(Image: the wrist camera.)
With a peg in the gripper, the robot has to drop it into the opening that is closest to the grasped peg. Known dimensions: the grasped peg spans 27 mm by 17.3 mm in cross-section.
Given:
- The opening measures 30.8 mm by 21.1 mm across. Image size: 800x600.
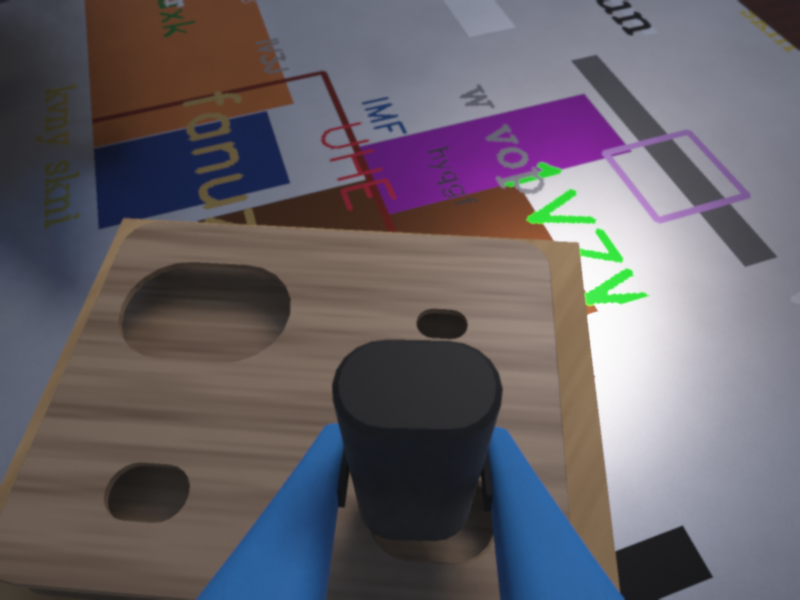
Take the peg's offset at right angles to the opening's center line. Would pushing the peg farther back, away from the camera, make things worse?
Yes
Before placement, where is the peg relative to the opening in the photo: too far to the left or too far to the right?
It's too far to the left.
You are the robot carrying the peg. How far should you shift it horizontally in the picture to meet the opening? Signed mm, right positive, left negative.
+4.7 mm
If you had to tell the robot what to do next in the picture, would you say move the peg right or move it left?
I'd say move it right.
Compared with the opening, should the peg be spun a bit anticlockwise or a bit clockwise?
clockwise
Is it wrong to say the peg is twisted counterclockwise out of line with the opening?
No
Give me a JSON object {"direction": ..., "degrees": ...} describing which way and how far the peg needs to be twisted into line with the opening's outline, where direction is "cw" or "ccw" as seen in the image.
{"direction": "cw", "degrees": 3}
